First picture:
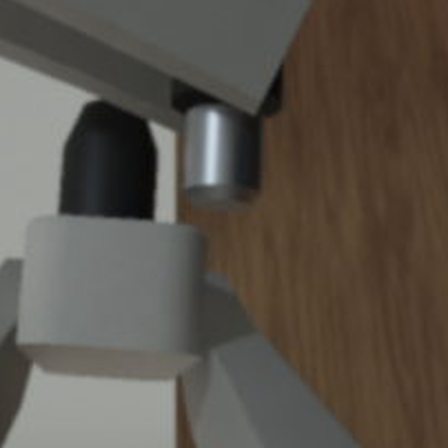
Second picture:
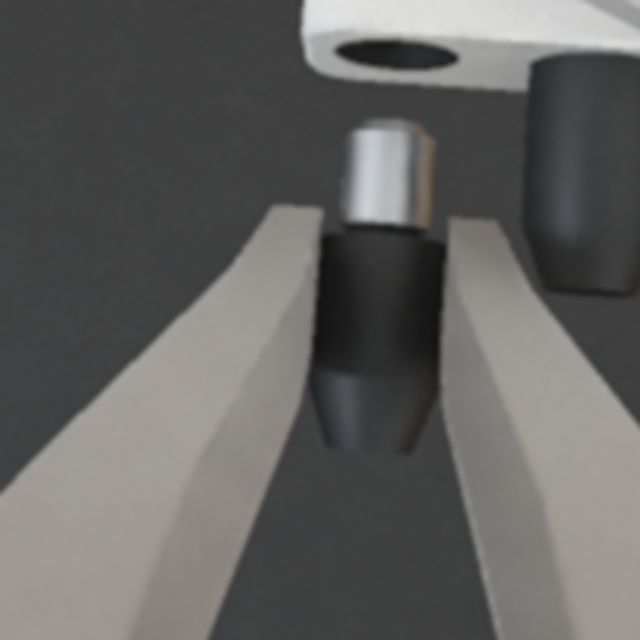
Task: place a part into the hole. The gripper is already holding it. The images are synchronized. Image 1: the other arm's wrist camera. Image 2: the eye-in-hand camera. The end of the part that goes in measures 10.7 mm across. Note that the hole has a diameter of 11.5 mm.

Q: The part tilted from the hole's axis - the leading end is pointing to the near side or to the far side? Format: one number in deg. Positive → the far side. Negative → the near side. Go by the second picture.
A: 0
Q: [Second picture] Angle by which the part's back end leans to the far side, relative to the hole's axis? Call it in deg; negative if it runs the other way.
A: 0
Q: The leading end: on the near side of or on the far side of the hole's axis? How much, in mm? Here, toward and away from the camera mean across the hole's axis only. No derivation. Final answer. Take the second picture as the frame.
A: 16 mm to the far side
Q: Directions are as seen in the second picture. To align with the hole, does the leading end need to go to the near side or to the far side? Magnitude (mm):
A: 16 mm to the near side
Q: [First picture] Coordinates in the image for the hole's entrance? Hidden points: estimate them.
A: (103, 232)
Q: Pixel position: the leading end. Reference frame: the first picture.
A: (221, 205)
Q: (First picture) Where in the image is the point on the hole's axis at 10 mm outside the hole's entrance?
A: (108, 160)
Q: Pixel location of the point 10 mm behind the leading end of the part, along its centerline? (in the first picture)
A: (224, 133)
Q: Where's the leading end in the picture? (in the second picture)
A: (391, 125)
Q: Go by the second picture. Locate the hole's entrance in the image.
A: (396, 55)
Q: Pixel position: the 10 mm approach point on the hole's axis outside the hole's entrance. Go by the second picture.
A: (390, 144)
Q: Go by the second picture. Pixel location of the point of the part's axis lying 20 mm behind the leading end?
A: (380, 291)
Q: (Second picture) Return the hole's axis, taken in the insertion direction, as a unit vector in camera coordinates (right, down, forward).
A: [0.07, -0.98, 0.17]
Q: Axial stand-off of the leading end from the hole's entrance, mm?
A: 5 mm
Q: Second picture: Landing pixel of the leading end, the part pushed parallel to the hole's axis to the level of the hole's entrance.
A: (394, 87)
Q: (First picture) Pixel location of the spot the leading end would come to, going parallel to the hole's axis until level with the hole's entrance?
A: (219, 240)
